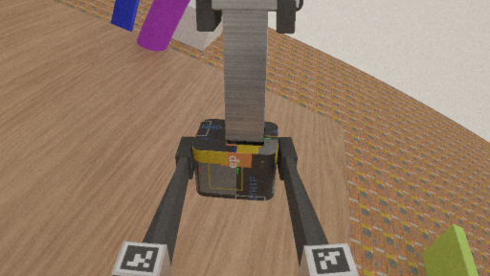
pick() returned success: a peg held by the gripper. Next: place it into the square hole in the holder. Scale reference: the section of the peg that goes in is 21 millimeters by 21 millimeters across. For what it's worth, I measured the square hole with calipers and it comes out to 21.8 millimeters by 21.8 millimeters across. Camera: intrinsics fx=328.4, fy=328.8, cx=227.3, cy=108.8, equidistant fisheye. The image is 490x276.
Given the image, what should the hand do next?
It's lined up and straight, so guide it straight in.
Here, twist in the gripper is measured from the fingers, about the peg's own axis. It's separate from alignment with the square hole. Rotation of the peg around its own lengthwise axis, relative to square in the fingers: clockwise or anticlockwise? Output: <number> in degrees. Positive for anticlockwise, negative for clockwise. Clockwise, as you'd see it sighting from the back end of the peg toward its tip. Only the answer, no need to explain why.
0
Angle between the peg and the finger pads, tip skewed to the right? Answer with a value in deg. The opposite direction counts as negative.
0
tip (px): (245, 131)
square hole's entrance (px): (245, 134)
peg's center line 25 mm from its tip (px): (246, 91)
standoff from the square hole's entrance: 2.4 mm
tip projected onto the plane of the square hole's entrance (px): (245, 134)
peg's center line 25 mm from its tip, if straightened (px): (246, 91)
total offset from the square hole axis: 0.0 mm
